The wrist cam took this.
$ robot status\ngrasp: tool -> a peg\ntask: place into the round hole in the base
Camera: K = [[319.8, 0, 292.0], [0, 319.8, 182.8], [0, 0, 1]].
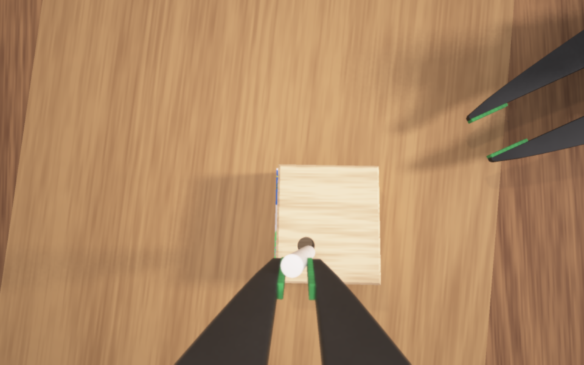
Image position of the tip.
[308, 252]

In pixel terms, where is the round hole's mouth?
[305, 245]

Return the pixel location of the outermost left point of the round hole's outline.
[297, 245]

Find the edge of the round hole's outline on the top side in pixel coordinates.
[305, 237]

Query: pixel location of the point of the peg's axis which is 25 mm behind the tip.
[304, 255]

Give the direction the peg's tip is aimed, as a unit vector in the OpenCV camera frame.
[0.12, 0.15, 0.98]

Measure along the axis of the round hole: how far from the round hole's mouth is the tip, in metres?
Can't tell exactly from nearly end-on: roughly 0.0040 to 0.0240 m. A look from the side would settle it.

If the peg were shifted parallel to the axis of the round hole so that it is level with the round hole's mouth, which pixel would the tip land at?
[307, 251]

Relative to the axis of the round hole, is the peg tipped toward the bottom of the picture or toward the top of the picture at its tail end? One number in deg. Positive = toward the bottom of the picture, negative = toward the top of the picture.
-1

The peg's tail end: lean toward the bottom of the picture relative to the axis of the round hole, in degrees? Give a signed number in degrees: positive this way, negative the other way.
-1

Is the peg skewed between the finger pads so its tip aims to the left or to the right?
right

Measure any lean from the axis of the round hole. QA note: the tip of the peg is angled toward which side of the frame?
Right

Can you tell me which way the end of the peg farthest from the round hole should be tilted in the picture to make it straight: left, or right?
Right

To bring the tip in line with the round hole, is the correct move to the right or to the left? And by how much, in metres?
0.0010 m left

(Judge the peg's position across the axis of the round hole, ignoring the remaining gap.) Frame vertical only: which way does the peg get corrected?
Toward the top

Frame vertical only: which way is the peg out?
Toward the bottom
